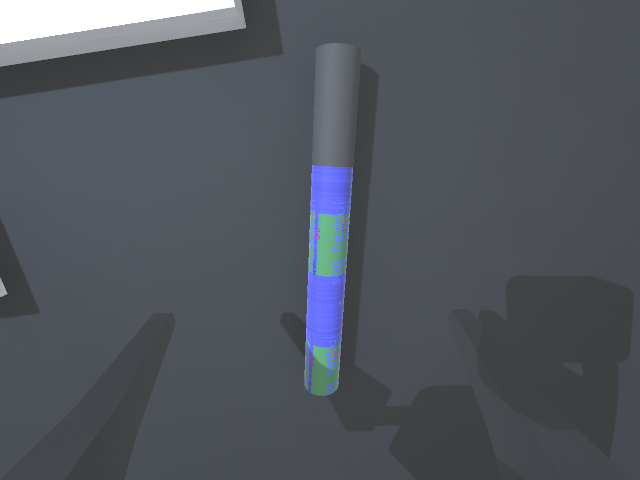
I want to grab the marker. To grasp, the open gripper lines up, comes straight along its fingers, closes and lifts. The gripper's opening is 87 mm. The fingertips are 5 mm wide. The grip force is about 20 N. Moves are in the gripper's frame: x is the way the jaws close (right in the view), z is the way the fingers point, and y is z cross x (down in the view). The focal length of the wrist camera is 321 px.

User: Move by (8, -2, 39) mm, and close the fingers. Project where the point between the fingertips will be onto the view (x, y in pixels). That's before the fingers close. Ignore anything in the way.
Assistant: (332, 239)

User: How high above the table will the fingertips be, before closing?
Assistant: 8 mm

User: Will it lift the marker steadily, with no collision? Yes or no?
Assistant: Yes
